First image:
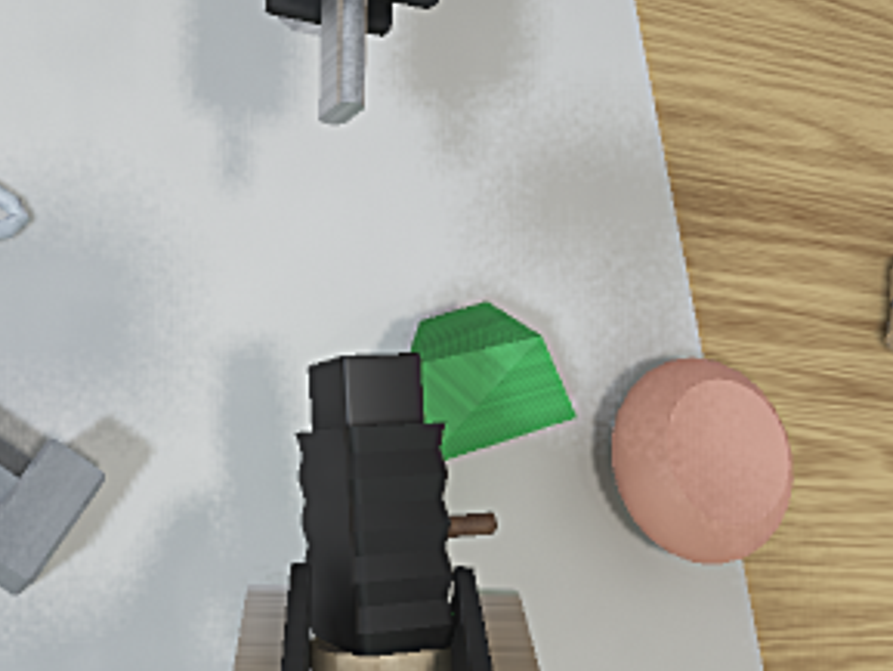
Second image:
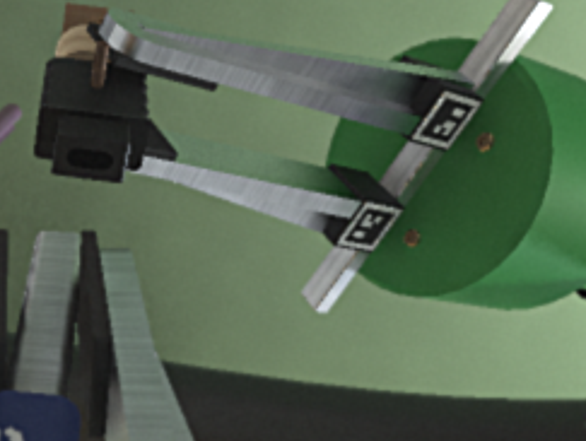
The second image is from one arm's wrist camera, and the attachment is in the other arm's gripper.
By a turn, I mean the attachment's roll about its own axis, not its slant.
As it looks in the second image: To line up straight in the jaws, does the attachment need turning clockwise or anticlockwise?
clockwise
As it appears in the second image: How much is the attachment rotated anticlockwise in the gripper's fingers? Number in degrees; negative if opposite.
17
